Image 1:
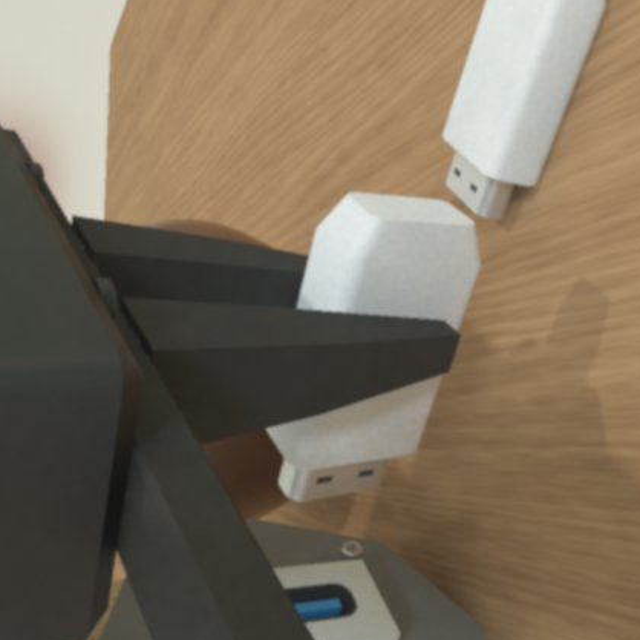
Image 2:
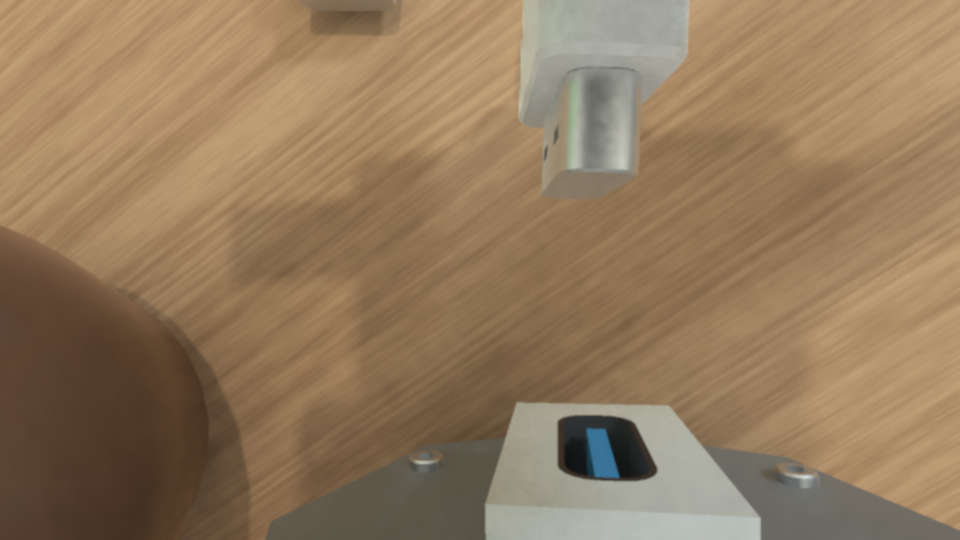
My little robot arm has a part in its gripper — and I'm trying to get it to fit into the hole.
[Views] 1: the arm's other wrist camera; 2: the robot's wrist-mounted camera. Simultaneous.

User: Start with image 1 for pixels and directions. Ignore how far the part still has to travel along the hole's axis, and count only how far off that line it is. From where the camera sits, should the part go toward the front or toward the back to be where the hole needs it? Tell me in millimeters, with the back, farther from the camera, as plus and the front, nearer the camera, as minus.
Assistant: -0.9 mm
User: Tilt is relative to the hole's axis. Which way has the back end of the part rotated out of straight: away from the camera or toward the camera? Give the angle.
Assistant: Toward the camera, 3°
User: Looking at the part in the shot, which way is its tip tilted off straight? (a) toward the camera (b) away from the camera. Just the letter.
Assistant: b
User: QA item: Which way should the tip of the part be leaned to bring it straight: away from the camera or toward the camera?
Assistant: The tip should be leaned 3° toward the camera.
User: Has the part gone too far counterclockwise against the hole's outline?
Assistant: Yes
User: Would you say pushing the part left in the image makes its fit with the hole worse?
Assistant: Yes
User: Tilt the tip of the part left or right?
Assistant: Right
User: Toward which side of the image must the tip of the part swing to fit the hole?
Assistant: Right
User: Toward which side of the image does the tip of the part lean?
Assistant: Left
